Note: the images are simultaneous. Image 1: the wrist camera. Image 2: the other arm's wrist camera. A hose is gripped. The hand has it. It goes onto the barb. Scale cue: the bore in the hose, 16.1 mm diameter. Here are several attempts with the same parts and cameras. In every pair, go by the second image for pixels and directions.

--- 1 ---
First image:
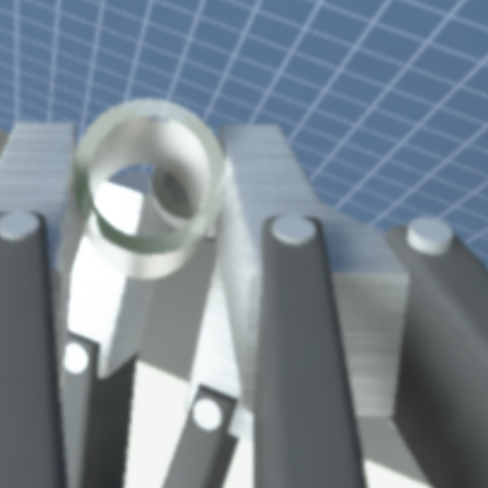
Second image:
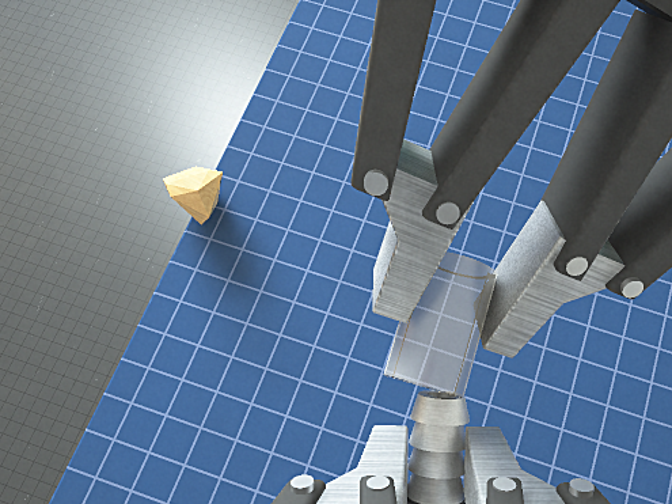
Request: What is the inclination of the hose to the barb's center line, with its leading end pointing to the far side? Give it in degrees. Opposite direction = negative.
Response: -10
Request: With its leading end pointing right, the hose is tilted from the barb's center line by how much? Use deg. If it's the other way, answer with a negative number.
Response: -12
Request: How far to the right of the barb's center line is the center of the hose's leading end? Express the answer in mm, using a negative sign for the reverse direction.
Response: -5
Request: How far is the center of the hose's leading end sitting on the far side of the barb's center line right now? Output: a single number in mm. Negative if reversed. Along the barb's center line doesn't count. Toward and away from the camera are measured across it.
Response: -7
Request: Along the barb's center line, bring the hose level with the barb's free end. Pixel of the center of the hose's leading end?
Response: (422, 398)
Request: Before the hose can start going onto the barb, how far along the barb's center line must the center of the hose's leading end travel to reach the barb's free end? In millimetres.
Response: 3 mm

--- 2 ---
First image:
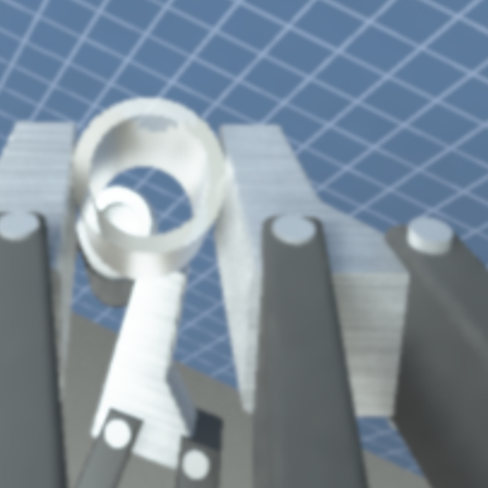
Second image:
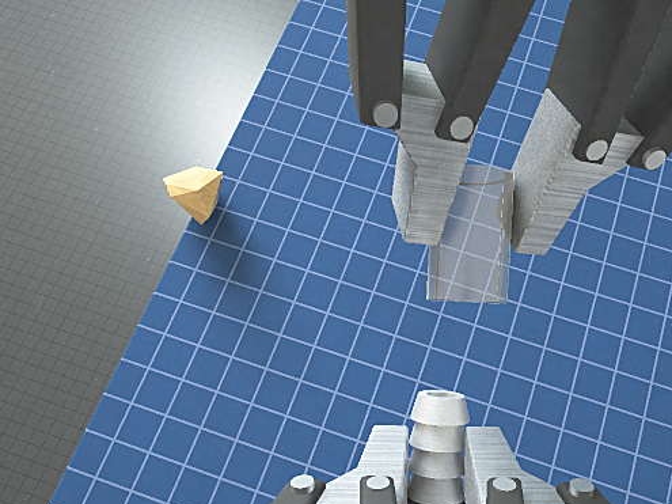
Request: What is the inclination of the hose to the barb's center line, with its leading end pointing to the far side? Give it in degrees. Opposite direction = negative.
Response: 0
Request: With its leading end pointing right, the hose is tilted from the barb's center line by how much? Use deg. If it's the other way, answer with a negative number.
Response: +1
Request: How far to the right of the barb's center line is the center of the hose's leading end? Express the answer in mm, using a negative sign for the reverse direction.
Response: +5
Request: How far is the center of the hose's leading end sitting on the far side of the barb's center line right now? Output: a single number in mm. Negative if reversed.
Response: -1
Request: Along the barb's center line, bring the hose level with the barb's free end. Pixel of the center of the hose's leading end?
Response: (460, 396)
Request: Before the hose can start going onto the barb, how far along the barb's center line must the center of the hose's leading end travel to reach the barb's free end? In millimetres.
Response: 25 mm

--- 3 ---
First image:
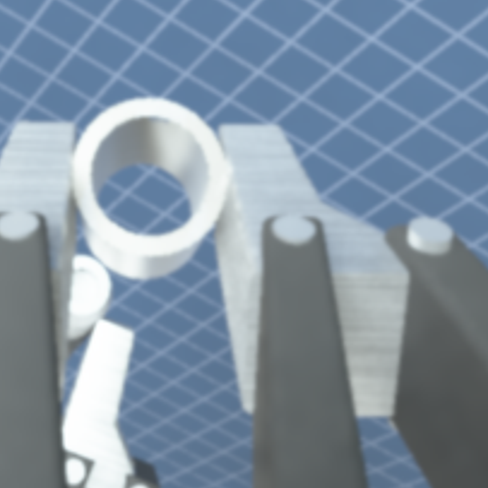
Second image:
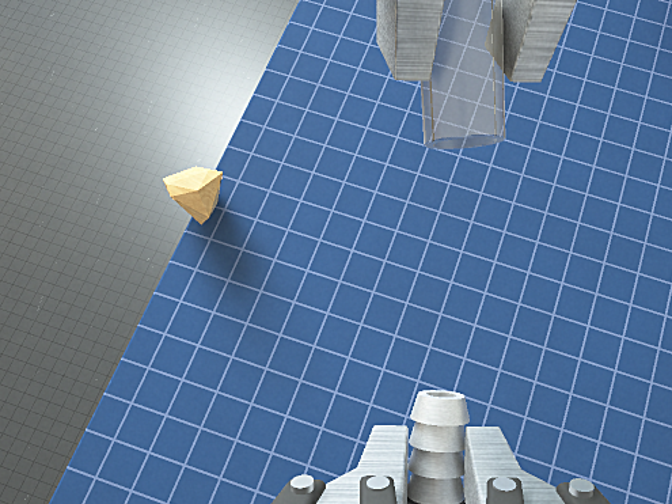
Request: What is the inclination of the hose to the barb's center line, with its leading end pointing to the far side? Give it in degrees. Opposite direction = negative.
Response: +9
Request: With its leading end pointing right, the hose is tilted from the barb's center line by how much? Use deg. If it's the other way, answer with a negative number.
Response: +6
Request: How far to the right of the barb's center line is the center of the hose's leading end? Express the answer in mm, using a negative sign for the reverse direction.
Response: +2
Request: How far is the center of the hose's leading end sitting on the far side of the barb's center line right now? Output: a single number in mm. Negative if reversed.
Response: 0
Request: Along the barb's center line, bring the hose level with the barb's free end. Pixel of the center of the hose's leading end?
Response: (448, 394)
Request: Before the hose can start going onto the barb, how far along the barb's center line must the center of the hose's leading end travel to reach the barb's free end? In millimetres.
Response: 65 mm

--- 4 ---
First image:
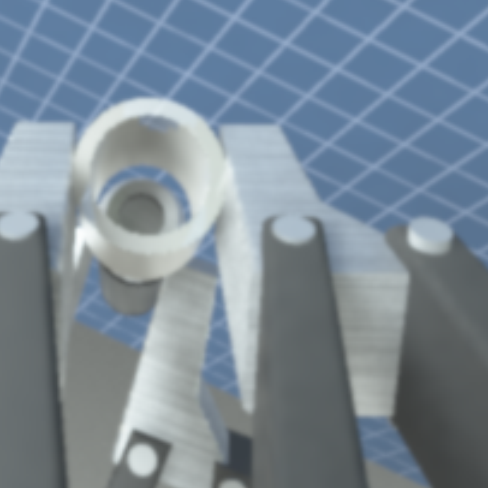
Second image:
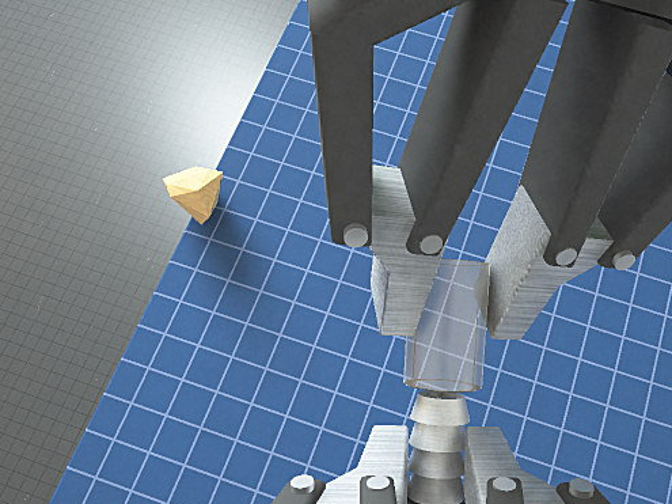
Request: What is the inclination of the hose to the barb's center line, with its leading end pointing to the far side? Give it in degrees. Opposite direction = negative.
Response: 0
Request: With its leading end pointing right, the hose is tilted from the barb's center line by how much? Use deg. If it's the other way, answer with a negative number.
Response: 0
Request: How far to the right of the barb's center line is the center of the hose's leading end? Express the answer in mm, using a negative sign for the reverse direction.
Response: 0
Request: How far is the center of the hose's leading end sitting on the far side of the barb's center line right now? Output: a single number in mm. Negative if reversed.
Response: 0
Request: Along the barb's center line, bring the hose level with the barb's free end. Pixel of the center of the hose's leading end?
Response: (441, 394)
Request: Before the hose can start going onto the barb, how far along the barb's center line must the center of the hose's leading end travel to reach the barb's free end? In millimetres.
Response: 2 mm
